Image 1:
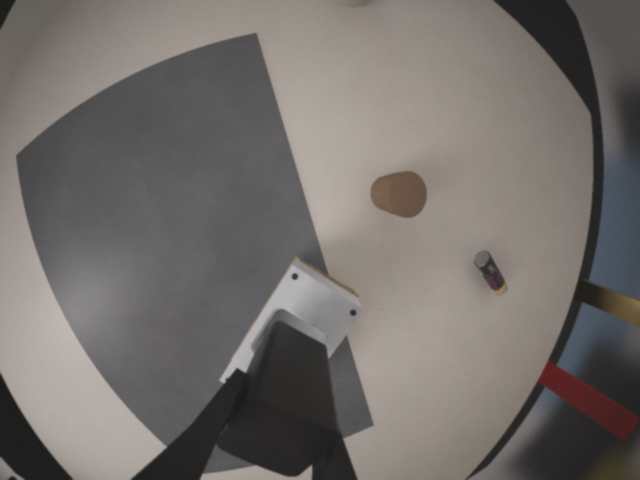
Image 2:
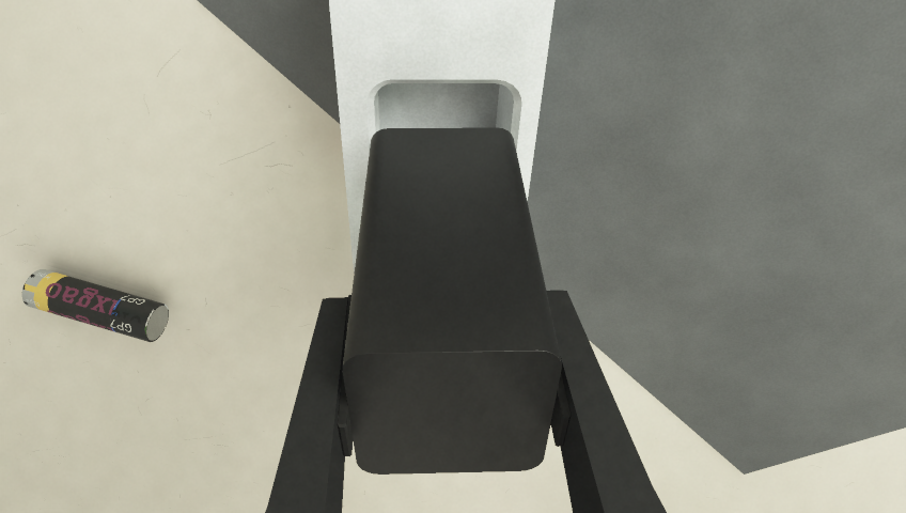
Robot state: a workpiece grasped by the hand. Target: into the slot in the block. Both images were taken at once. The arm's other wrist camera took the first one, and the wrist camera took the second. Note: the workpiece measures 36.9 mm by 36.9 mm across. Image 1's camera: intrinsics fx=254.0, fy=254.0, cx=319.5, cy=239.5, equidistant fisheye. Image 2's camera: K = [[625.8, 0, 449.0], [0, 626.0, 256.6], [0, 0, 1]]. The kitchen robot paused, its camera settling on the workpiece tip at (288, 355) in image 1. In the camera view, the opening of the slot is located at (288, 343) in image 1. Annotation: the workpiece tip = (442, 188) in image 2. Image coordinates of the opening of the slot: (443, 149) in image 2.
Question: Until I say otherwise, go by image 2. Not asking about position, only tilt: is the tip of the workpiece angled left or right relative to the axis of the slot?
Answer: right
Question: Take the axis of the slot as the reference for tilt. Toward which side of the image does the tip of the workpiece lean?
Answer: Right
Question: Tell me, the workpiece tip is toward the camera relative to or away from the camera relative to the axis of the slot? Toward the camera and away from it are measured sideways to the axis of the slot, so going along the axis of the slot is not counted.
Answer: away
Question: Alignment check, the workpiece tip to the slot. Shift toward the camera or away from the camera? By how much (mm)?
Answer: toward, 1.2 mm
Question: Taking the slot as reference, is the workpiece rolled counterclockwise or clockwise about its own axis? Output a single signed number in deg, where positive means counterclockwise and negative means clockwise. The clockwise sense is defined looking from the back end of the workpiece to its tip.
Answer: 1
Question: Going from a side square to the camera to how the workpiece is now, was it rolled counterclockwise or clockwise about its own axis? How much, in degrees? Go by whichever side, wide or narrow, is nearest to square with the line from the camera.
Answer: clockwise, 2°
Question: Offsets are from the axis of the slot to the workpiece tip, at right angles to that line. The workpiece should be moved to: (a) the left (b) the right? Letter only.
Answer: b
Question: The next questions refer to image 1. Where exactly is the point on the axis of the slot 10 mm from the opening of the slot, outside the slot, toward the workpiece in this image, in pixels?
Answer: (287, 350)
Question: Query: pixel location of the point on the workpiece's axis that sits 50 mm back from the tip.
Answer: (280, 406)
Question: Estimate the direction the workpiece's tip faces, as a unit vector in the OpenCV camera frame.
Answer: [-0.04, -0.05, 1.00]
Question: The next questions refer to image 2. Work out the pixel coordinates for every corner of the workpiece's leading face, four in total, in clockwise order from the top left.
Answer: (369, 128), (515, 127), (505, 240), (378, 242)
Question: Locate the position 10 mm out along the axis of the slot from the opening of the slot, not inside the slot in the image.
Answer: (445, 168)
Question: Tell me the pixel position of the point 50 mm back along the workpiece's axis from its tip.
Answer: (447, 323)
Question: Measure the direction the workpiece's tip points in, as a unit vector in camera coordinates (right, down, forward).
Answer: [-0.03, -0.65, 0.76]
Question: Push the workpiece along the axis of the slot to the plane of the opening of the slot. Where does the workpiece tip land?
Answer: (439, 153)
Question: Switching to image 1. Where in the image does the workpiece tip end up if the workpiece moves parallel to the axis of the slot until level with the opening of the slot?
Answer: (291, 343)
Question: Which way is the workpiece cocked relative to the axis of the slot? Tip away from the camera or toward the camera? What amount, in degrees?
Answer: 0°
